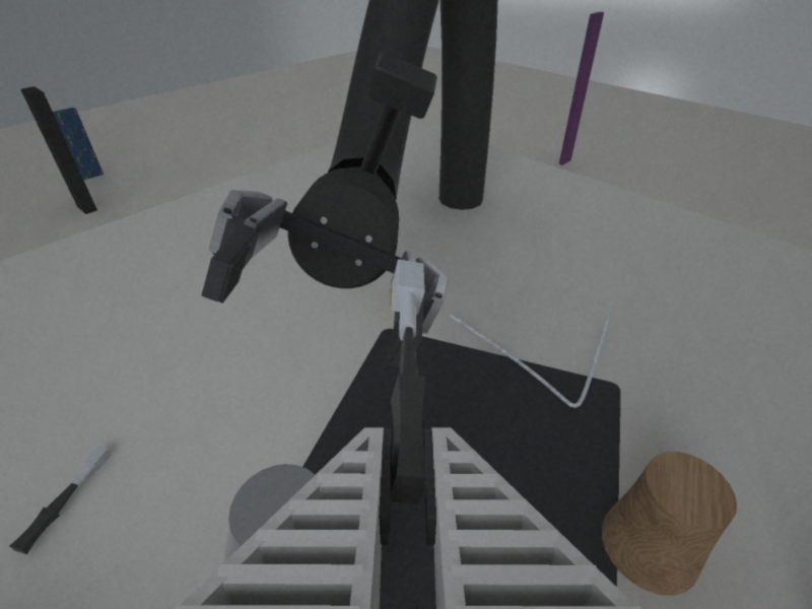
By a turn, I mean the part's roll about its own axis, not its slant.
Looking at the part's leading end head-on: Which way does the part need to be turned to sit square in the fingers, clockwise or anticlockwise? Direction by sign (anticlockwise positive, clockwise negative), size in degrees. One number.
-12
